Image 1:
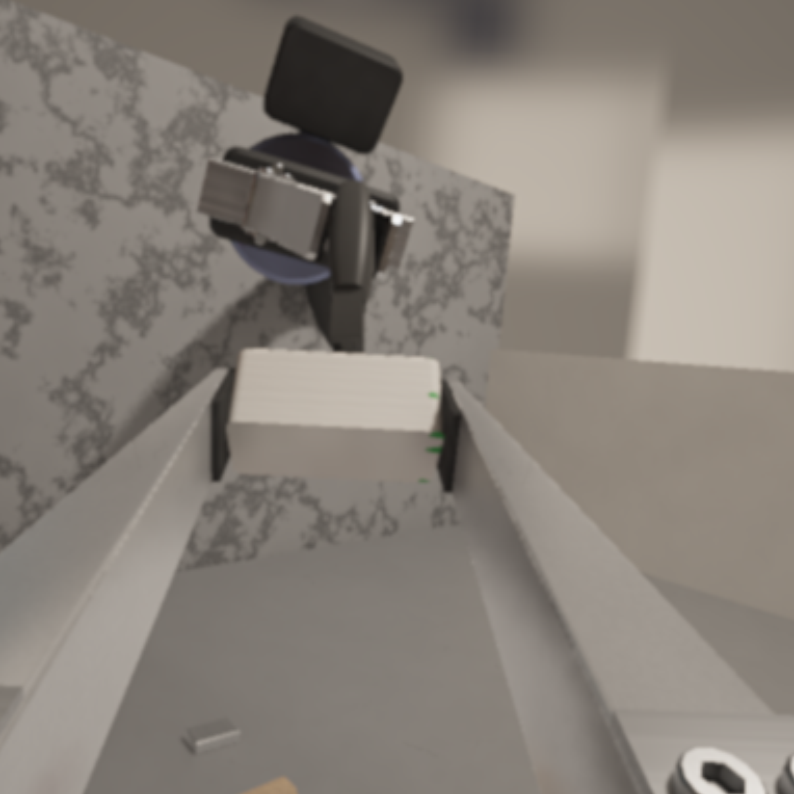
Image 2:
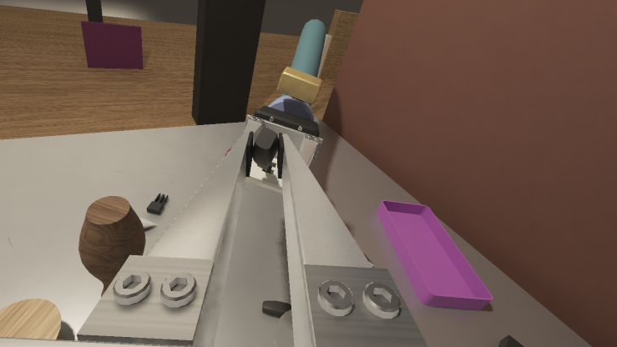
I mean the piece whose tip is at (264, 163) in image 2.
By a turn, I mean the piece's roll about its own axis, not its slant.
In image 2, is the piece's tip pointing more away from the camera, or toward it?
Away

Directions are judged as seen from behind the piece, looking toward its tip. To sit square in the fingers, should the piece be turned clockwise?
No

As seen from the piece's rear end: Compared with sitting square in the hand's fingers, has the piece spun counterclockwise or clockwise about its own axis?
Clockwise

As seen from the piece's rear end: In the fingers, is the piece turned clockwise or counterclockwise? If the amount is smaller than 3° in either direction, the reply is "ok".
Clockwise

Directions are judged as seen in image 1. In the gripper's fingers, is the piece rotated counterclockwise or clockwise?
Counterclockwise
